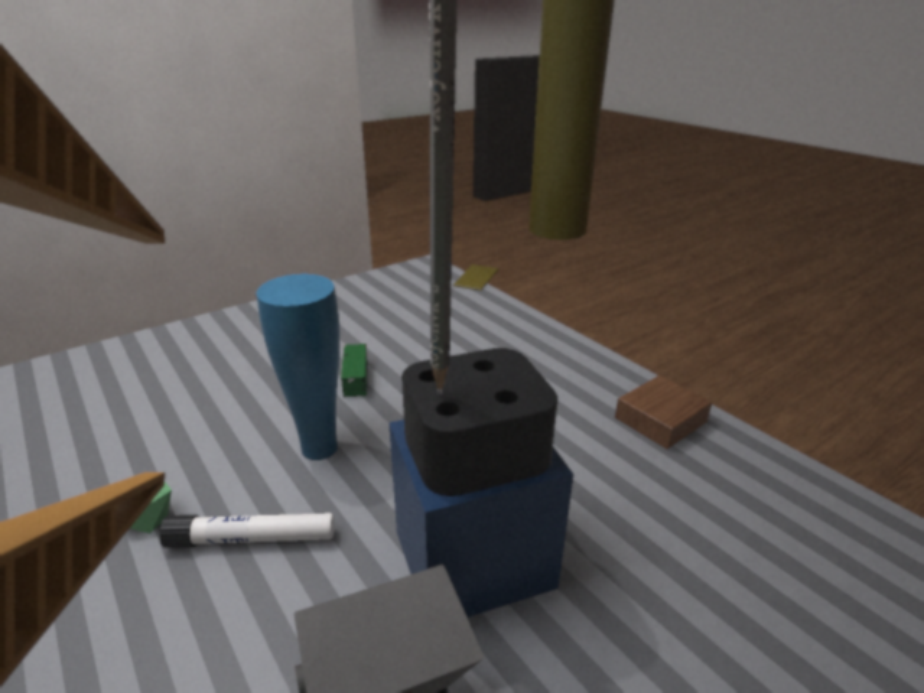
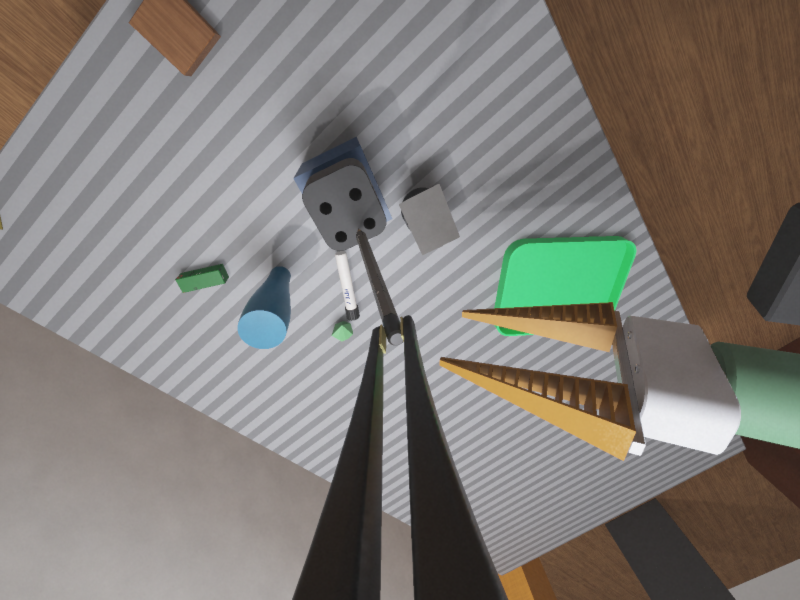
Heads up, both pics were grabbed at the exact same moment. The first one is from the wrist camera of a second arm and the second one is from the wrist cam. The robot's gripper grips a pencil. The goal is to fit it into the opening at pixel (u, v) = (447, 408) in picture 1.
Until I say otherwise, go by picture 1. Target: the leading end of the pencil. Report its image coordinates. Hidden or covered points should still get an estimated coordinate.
(439, 395)
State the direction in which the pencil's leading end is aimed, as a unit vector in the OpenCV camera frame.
[-0.03, 0.83, 0.56]
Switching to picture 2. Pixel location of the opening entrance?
(369, 223)
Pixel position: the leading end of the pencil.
(358, 229)
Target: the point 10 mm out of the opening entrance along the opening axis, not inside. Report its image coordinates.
(370, 227)
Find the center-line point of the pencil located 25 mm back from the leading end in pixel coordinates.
(362, 239)
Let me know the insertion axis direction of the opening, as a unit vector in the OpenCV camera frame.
[-0.13, -0.49, 0.86]
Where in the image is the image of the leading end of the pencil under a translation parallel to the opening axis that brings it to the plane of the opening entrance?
(358, 229)
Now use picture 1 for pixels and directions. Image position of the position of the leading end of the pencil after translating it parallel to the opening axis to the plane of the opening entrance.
(439, 395)
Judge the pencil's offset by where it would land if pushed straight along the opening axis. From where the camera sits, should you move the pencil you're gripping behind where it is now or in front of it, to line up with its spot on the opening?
In front
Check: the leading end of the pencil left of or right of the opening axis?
left
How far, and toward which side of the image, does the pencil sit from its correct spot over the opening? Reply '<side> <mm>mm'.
left 2.9mm
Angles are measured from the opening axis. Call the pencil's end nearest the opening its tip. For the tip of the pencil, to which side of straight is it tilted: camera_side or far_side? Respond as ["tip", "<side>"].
["tip", "far_side"]
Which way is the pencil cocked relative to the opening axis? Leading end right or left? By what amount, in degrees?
1° left
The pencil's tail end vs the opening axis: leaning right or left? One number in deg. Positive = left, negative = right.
-1
